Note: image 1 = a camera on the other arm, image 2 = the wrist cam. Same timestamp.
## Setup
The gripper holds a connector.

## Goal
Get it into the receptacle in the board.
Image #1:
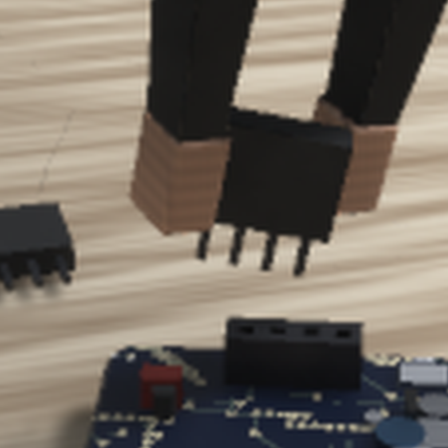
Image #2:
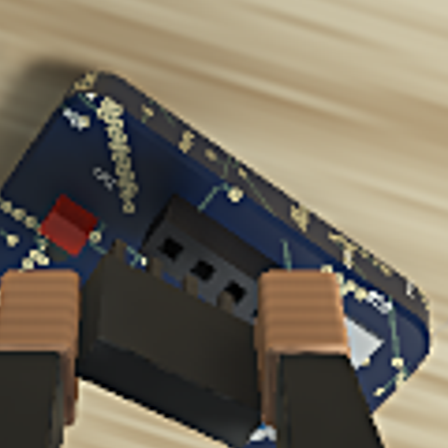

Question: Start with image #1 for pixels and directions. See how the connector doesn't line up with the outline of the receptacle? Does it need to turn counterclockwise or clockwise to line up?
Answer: clockwise
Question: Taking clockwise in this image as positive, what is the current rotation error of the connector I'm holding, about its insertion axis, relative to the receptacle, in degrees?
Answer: -4°
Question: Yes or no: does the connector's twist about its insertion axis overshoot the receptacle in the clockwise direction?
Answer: No
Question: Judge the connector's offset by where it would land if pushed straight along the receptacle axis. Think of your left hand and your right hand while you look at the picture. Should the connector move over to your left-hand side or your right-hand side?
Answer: It should move over to the right-hand side.
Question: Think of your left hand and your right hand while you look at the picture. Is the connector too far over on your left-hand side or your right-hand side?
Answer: It's too far over on the left-hand side.
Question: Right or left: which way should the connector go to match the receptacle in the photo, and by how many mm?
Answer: Right, 7.3 mm
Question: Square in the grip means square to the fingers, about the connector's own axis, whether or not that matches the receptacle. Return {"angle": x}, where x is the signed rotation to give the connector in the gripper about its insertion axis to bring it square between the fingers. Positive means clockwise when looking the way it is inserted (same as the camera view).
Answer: {"angle": -30}
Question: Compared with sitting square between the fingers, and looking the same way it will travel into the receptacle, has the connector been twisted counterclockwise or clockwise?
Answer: clockwise
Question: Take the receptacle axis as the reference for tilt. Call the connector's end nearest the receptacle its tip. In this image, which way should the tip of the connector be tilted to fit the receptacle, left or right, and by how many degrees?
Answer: Right, 11 degrees
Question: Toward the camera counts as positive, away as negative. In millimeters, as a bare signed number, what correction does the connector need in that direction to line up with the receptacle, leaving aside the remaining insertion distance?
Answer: 2.8
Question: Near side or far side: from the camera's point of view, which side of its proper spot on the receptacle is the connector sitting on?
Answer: Far side
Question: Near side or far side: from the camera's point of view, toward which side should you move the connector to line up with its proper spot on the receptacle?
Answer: Near side
